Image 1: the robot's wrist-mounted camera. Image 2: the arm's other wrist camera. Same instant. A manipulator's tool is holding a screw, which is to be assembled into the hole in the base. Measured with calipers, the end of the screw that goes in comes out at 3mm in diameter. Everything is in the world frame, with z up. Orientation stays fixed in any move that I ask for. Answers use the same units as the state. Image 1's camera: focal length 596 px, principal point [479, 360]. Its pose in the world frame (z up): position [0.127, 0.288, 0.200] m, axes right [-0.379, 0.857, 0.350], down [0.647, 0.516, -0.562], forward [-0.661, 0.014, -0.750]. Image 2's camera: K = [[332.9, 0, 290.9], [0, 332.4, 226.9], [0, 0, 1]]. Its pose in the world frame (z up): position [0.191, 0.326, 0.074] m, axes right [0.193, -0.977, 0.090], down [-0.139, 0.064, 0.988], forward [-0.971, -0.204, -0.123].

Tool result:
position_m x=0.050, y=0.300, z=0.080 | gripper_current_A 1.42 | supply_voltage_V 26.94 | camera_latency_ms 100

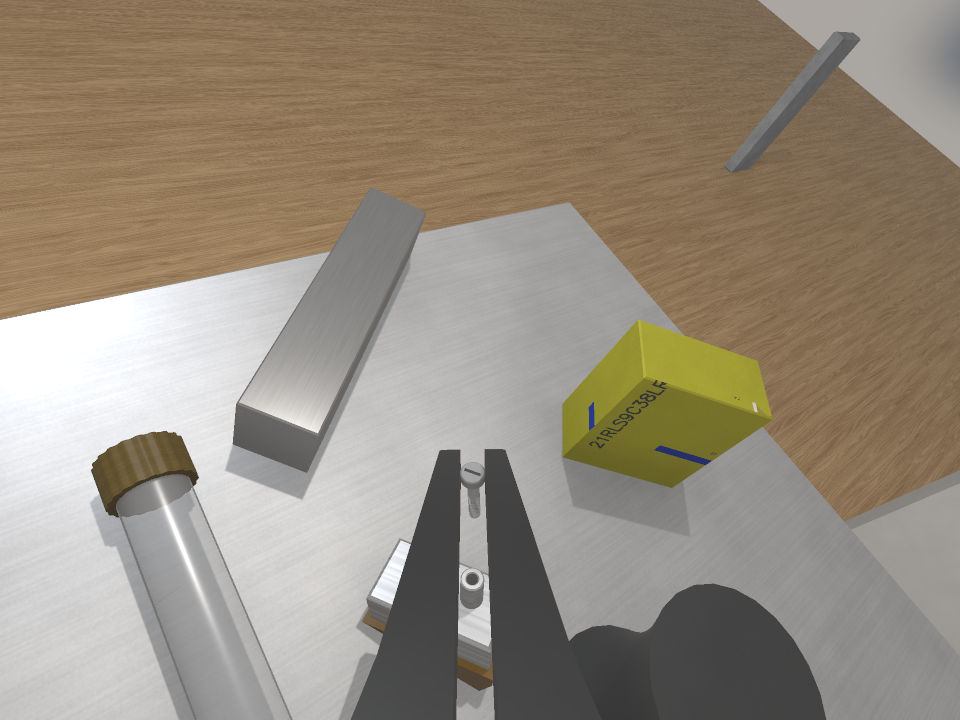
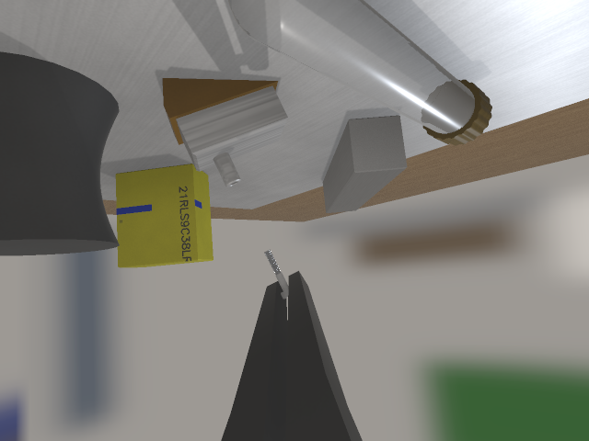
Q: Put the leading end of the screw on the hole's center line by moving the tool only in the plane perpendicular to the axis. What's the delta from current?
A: x=0.003, y=0.001, z=0.000
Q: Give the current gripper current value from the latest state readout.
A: 1.42 A
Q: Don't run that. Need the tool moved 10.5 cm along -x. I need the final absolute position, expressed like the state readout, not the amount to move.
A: x=-0.055, y=0.300, z=0.080
